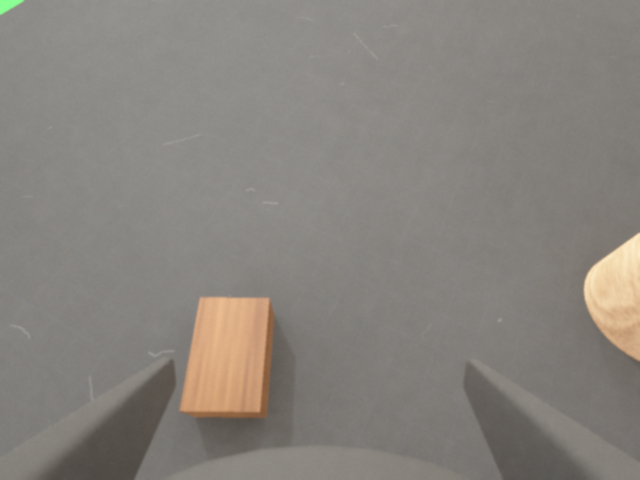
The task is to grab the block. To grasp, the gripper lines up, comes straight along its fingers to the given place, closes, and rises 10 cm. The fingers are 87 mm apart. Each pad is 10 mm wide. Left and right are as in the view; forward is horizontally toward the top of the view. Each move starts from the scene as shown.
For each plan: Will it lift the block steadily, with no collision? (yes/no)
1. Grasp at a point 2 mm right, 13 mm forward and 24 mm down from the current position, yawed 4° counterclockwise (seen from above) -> no
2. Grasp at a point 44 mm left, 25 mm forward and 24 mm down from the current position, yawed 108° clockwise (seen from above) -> no
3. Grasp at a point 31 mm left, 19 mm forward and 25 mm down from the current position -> yes
